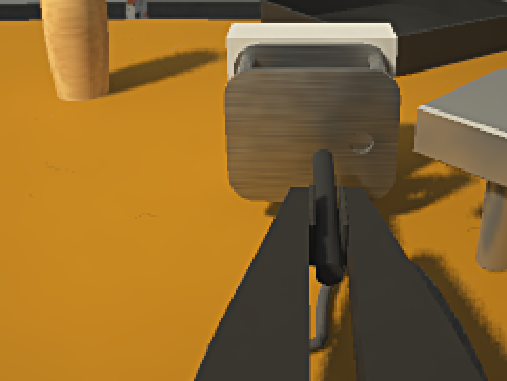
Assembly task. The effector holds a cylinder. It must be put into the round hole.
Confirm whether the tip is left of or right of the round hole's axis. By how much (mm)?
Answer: Left, 13.0 mm

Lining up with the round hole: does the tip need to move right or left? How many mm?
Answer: Right, 13.0 mm
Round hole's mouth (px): (361, 142)
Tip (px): (323, 158)
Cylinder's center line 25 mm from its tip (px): (325, 198)
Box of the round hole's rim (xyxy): [349, 131, 373, 153]
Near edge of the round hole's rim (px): (360, 131)
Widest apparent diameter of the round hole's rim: 24 px
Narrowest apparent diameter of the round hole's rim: 21 px
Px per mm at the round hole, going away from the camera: 2.7
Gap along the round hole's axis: 7.3 mm
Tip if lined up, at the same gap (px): (363, 152)
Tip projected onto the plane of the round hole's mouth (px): (322, 148)
